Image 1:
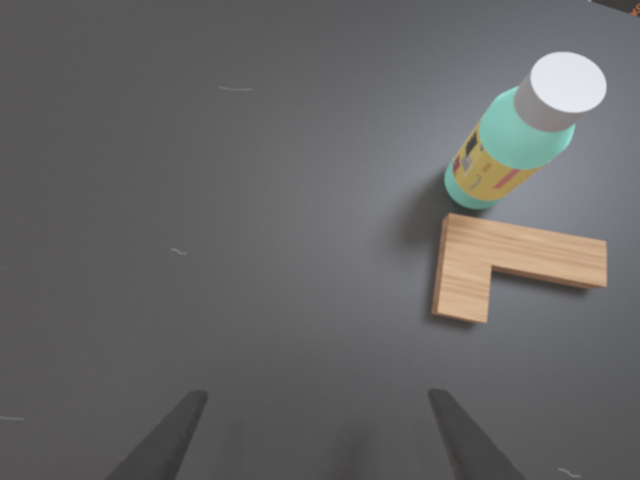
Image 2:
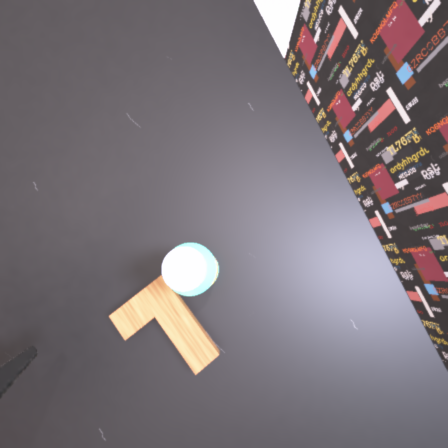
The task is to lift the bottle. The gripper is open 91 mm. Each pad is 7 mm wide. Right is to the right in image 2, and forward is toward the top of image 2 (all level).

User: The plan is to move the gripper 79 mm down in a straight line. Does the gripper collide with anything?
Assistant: Yes.
